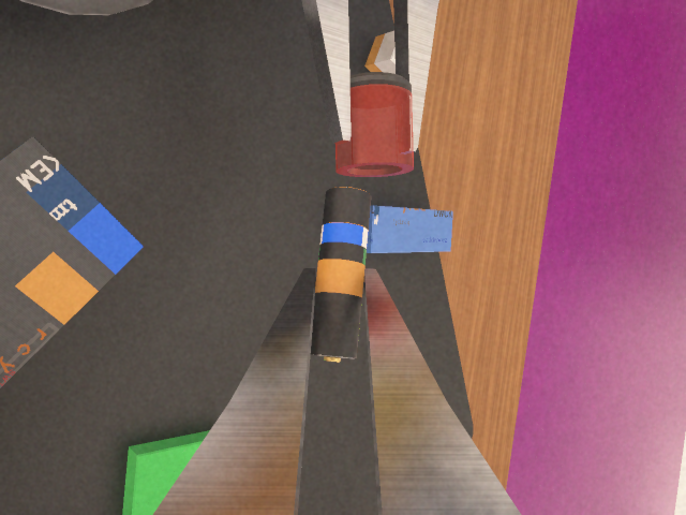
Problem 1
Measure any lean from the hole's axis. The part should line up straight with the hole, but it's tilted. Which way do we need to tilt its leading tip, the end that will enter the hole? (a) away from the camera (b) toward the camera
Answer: b
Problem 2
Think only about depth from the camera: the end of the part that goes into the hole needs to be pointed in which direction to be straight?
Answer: Toward the camera
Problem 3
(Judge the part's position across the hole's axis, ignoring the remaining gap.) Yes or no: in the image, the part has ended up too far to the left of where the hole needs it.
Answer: Yes
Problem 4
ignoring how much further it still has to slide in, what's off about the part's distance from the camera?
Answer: it's too close
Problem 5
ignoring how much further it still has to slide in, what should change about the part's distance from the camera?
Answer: make it farther
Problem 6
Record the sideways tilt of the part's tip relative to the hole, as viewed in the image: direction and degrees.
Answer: Right, 6.5°
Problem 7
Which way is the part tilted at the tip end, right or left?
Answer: Right
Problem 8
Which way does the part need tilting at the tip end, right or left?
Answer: Left
